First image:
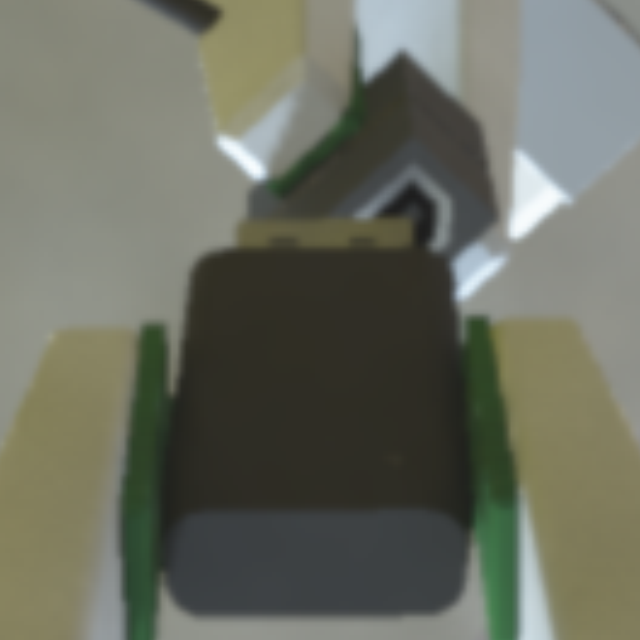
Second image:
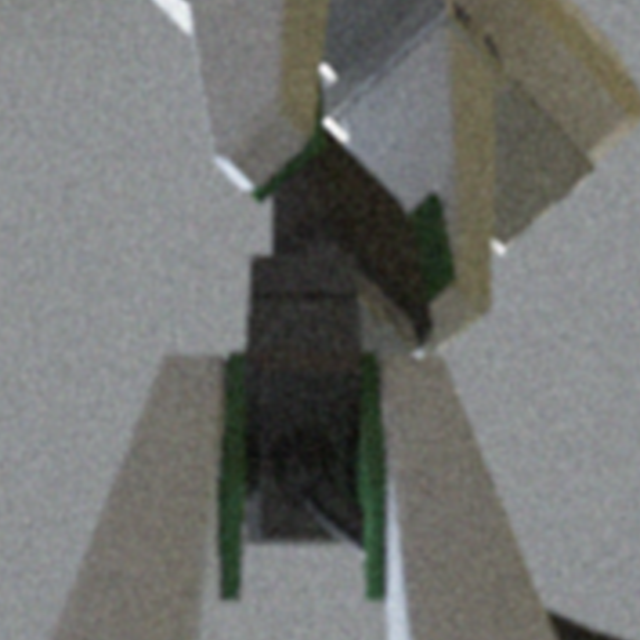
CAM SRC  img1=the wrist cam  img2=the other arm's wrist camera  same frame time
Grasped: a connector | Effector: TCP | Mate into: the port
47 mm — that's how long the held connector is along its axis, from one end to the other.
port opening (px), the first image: (371, 256)
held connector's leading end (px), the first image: (324, 243)
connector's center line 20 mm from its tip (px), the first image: (321, 360)
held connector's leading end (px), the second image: (356, 321)
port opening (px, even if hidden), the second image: (303, 344)
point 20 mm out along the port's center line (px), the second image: (303, 269)
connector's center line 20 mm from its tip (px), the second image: (349, 256)
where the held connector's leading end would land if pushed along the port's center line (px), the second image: (357, 345)
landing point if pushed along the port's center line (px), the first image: (323, 214)
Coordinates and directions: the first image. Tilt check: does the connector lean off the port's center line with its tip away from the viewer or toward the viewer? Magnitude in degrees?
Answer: 2° toward
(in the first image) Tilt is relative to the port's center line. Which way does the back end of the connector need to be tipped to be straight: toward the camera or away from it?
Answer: The back end needs to be tipped toward the camera.
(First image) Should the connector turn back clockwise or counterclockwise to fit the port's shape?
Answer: counterclockwise
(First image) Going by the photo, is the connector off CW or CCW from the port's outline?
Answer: It's off 44° CW.
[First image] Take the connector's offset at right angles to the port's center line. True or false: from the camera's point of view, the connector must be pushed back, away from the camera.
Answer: True
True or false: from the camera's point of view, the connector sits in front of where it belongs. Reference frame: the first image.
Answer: True
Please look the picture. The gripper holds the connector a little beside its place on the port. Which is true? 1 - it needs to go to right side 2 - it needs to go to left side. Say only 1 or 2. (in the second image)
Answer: 2
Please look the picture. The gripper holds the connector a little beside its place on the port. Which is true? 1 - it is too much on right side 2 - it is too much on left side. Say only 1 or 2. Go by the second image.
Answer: 1
